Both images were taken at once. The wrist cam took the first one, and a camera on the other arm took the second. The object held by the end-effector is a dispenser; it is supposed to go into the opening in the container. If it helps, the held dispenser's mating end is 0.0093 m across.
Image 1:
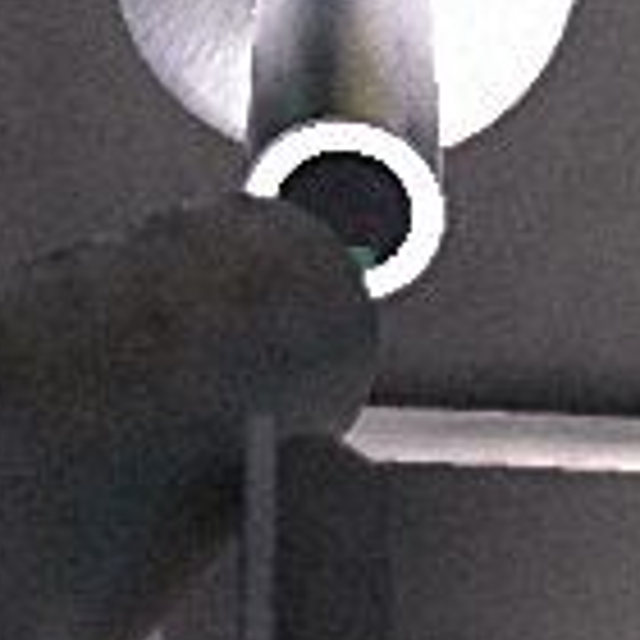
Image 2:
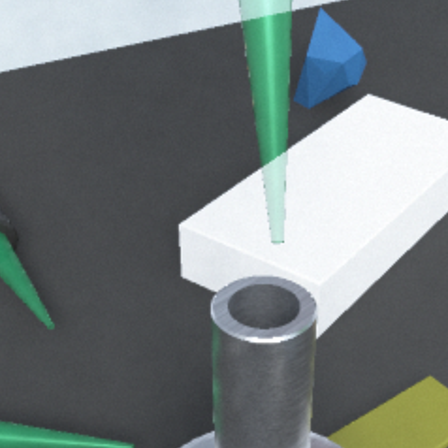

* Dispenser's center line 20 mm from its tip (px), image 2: x=270, y=104
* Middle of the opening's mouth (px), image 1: x=342, y=213
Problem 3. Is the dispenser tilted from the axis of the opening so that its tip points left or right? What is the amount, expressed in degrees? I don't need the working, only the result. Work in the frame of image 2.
4° right
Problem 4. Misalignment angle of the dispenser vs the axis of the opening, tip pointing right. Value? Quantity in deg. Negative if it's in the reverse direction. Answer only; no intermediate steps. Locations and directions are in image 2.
4
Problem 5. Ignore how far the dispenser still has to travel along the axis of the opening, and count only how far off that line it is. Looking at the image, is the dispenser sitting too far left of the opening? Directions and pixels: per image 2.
No
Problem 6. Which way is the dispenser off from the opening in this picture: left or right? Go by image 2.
right
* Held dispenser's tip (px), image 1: x=361, y=258
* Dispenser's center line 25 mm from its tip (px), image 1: x=303, y=295
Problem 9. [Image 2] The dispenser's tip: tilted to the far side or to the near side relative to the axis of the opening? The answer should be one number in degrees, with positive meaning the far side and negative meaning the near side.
-26
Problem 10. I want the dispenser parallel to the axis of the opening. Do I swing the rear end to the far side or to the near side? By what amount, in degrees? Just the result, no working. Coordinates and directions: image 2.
26° to the near side
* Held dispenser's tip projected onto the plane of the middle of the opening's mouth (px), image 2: x=276, y=298
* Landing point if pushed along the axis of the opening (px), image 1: x=360, y=188
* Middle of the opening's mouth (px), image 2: x=264, y=305
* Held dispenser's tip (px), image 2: x=277, y=242
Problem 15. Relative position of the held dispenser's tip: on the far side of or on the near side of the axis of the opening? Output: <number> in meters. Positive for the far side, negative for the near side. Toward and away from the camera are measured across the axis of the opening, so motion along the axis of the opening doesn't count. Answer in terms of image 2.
0.002
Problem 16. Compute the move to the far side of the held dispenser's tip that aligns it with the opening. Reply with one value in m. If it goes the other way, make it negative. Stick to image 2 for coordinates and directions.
-0.002
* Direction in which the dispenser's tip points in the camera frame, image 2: [0.03, 0.97, 0.24]
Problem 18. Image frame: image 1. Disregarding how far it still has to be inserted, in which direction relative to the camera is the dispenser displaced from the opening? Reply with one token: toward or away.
toward
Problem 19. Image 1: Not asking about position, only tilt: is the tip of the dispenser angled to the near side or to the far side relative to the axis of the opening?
Far side
